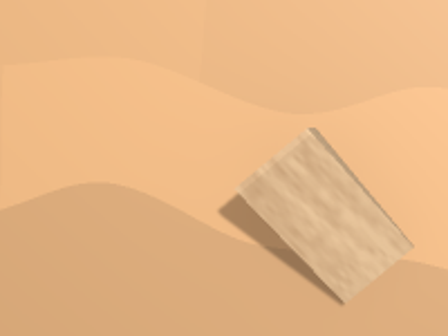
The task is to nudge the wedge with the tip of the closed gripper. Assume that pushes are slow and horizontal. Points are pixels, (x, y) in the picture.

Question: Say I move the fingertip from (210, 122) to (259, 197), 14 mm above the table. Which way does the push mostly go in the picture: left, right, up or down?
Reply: down

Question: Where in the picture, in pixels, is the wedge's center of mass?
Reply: (316, 202)

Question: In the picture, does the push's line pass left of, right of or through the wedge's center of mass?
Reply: Left of it

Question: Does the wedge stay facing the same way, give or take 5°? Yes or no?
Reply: No
